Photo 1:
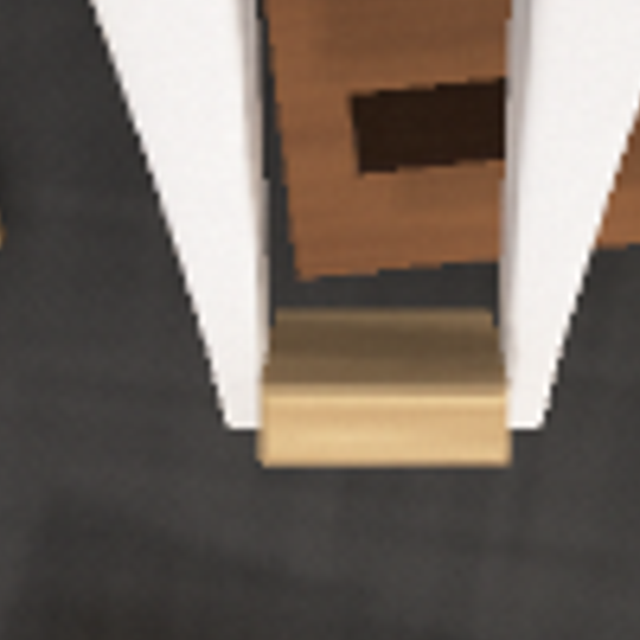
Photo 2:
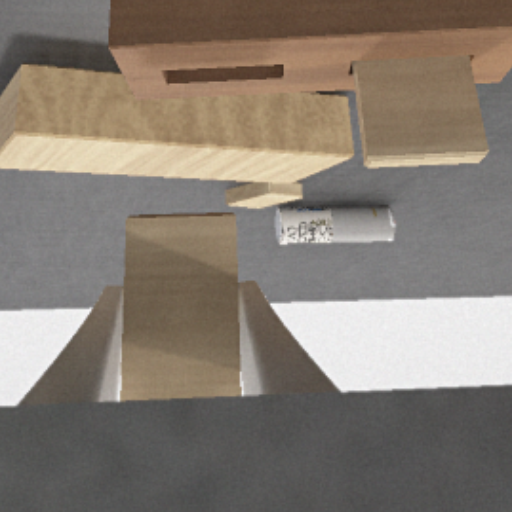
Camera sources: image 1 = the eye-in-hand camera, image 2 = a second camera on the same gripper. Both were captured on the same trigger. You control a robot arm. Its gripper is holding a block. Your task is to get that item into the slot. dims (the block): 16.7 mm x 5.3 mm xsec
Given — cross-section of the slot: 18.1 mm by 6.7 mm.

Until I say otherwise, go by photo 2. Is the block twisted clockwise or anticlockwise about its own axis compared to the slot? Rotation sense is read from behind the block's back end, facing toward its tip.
Clockwise
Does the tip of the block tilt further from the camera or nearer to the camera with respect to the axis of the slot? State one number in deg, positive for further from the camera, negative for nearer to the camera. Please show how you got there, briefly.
If it were straight, the block would be seen about 81° from end-on
It's seen about 85° from end-on
Its back end leans 85 - 81 = 4° further from the camera, so its tip points nearer to the camera
Final answer: -4
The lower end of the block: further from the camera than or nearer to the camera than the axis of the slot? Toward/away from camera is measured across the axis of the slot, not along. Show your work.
Tip at (181,214), slot at (223,74)
Gap along the axis ≈ 17.1 mm
Pushed straight in, it lands at (181,104)
Its miss has a component of 29.0 px further from the camera
Scale that way ≈ 1.86 px/mm
Offset = 29.0 / 1.86 = 15.6 mm
Final answer: Further
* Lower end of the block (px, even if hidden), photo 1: (383,342)
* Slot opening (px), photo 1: (458,123)
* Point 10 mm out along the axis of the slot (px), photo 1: (462,130)
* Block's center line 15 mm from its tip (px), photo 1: (384,387)
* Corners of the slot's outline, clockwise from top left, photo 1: (347,94), (562,71), (567,153), (356,175)
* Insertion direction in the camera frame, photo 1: [0.00, -0.32, 0.95]
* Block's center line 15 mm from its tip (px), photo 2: (181,326)
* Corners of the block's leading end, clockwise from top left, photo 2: (129,215), (232,212), (230,214), (131,217)
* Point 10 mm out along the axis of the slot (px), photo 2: (225,142)
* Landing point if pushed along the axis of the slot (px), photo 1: (383,311)
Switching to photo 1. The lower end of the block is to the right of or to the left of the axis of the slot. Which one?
Left
